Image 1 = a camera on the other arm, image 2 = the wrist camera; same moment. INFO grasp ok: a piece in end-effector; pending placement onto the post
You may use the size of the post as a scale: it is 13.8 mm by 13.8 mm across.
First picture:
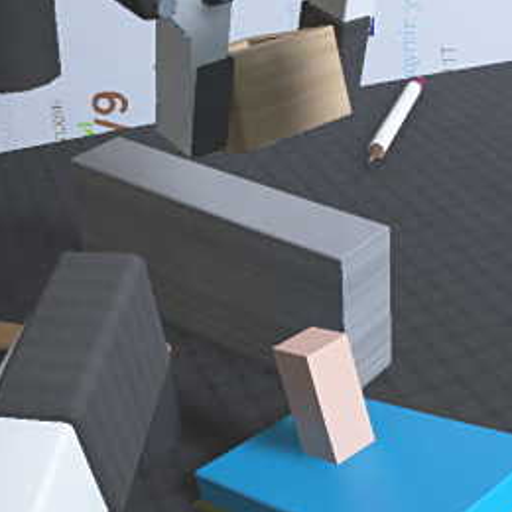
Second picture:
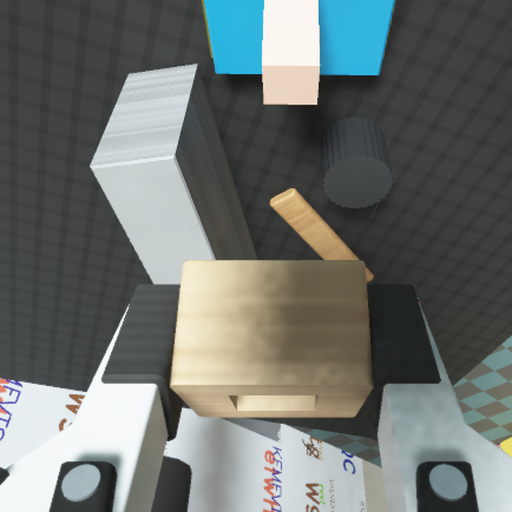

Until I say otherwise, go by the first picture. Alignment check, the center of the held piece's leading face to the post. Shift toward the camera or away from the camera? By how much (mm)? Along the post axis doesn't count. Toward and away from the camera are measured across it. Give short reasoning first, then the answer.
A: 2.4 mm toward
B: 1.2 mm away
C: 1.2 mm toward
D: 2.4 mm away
The first picture: leading end at (262, 132), post at (309, 341)
The second picture: leading end at (276, 292), post at (290, 85)
Let g be the gap along the axis, d the offset away from the first picture's camera, and s the offset to the right in the first picture
s ≈ 1.6 mm
In the first picture it looks 51.4 mm out along the axis: 0.93 g + 0.36 d = 51.4
In the second picture it looks -2.7 mm across the axis (right is positive): -0.58 d - 0.81 s = -2.7
Solving: g = 54.3 mm, d = 2.4 mm
So: A

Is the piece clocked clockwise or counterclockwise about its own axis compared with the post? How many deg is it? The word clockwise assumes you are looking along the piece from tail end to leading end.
counterclockwise, 1°

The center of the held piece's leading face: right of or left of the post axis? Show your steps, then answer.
Leading end at (262, 132), post at (309, 341)
Gap along the axis ≈ 54.3 mm
Pushed straight on, it lands at (314, 336)
Its miss has a component of 6.2 px right
Scale that way ≈ 3.89 px/mm
Offset = 6.2 / 3.89 = 1.6 mm
So: right
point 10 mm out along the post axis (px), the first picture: (299, 305)
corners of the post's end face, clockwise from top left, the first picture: (272, 348), (311, 326), (346, 333), (306, 356)
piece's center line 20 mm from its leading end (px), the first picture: (243, 52)
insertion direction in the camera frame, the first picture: [0.19, 0.95, 0.23]
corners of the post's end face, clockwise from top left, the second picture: (261, 65), (320, 65), (317, 104), (263, 104)
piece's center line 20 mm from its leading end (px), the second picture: (274, 393)
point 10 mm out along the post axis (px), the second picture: (290, 117)
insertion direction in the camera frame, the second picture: [0.00, -0.88, 0.47]
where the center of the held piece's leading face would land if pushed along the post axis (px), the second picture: (280, 88)

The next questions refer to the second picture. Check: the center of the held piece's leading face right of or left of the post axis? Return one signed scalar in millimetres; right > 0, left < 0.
-2.6

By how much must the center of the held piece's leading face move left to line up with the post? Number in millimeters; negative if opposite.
-2.6
